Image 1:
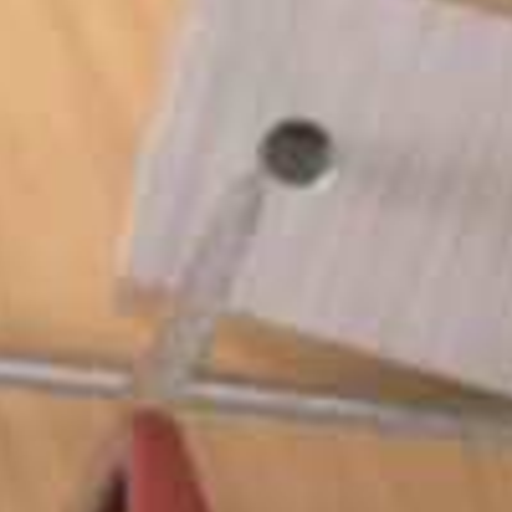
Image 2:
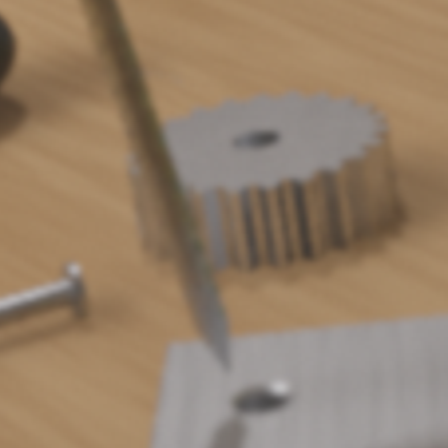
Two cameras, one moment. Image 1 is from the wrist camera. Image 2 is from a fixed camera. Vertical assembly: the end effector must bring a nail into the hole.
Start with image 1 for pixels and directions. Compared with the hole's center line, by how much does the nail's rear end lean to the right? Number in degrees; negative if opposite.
-9

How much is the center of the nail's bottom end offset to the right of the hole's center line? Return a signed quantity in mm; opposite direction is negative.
-3

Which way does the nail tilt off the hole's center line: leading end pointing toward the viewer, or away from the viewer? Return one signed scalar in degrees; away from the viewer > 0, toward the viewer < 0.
-1
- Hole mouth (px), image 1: x=298, y=156
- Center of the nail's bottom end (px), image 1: x=258, y=171
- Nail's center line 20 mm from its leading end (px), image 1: x=195, y=303
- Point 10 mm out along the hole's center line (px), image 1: x=295, y=219
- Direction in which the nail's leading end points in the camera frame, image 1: [0.28, -0.26, 0.92]
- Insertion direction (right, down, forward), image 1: [0.11, -0.27, 0.96]
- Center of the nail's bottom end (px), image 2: x=228, y=370
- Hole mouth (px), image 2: x=262, y=399
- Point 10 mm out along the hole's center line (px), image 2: x=247, y=300
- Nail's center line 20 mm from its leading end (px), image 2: x=161, y=179
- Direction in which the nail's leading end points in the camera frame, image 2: [0.31, 0.90, 0.29]
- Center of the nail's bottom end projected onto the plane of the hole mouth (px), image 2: x=233, y=404
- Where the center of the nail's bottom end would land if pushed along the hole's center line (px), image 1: x=260, y=150
